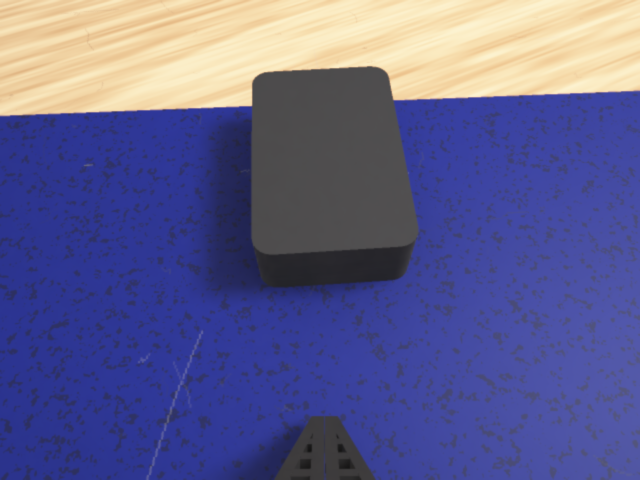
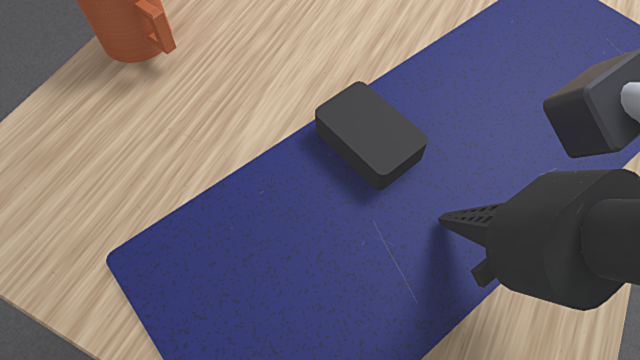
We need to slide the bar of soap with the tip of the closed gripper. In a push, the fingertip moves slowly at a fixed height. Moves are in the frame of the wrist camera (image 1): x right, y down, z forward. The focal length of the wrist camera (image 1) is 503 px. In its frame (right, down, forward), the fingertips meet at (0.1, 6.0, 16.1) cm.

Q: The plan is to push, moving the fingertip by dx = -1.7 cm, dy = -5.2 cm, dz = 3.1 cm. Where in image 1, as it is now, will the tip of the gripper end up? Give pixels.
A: (278, 260)

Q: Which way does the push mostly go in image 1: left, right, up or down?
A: up

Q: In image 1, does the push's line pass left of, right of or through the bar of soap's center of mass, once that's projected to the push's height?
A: Left of it

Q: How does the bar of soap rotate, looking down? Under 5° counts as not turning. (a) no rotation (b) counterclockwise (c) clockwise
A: c

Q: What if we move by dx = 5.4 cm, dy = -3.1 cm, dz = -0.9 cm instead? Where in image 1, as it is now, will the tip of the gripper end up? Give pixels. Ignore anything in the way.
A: (503, 336)
